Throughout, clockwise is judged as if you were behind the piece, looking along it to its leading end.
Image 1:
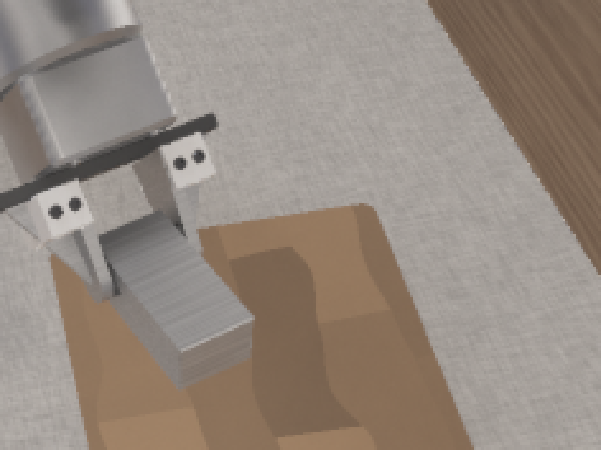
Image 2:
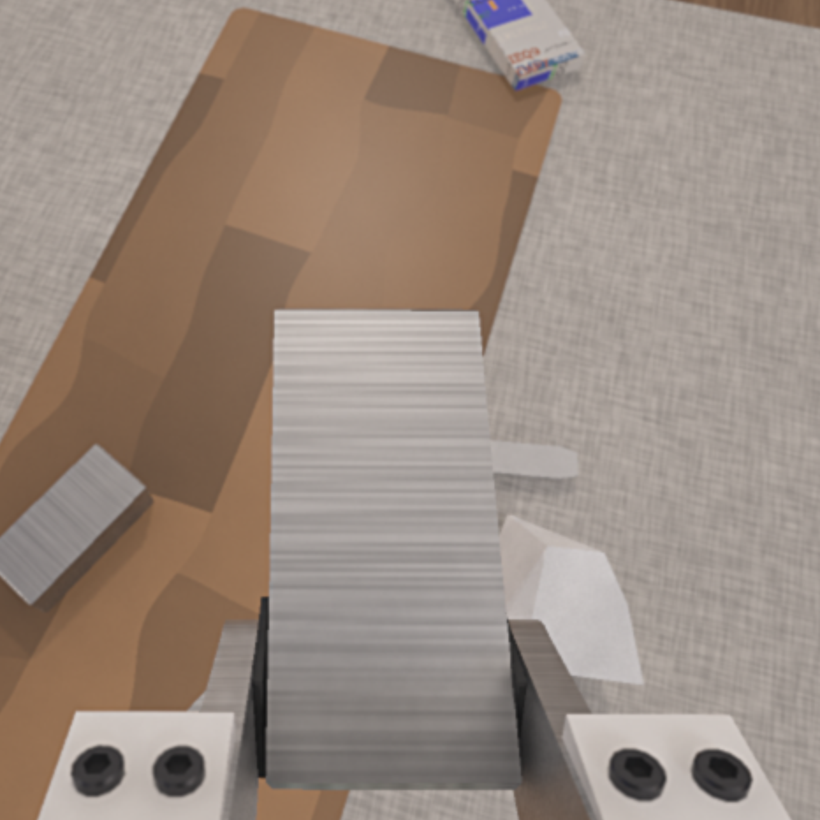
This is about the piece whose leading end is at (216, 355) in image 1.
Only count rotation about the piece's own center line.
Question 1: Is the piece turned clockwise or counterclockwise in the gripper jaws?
Clockwise
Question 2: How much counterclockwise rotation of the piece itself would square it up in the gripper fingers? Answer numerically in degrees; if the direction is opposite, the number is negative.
1.7
